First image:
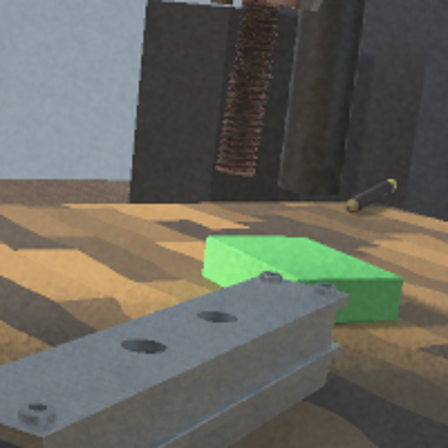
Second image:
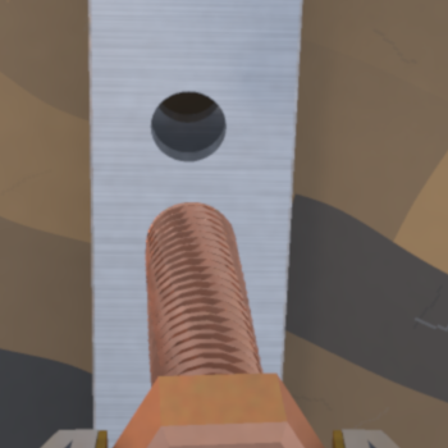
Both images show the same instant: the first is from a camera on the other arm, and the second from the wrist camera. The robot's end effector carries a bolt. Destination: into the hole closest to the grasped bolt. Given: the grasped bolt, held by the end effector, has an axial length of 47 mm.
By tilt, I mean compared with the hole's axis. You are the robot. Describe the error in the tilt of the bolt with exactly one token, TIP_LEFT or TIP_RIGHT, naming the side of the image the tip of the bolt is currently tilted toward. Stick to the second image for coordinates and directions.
TIP_LEFT
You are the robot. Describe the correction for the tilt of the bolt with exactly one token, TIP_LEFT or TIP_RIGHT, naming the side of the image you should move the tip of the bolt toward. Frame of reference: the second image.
TIP_RIGHT
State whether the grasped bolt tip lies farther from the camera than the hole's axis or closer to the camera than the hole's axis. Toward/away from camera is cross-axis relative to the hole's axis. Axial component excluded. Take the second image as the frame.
closer
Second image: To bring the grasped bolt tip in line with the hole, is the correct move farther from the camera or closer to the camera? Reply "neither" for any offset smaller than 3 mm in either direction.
neither
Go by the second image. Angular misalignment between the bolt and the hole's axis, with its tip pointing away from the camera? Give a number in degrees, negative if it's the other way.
1
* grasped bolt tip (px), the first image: x=235, y=171
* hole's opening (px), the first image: x=217, y=317
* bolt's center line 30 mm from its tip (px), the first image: x=255, y=44
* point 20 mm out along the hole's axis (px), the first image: x=226, y=238
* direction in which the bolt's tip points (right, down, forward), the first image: [-0.16, 0.95, 0.28]
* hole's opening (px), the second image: x=188, y=126
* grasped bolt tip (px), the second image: x=190, y=241
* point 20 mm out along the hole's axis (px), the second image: x=189, y=186
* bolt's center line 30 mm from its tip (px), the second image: x=208, y=393
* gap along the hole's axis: 36 mm
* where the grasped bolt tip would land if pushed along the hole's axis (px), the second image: x=188, y=122
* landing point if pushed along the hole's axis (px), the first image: x=218, y=316
